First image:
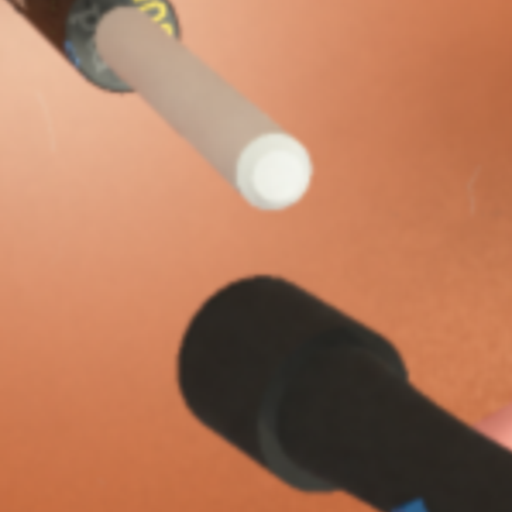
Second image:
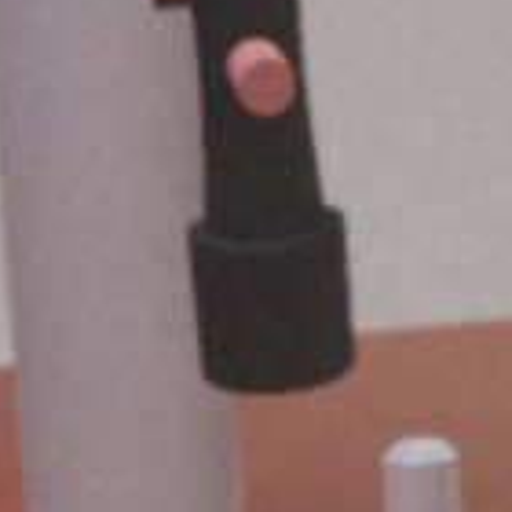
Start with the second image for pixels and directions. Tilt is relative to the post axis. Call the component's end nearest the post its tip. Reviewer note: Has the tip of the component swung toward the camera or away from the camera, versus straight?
The tip has swung 11° away from the camera.
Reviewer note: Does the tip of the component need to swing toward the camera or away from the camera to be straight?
The tip needs to swing 11° toward the camera.
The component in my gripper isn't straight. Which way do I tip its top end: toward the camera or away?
Away from the camera.
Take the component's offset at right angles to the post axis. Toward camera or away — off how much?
8 mm away from the camera.
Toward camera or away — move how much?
8 mm toward the camera.
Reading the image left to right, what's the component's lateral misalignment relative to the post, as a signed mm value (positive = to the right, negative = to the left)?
-16 mm
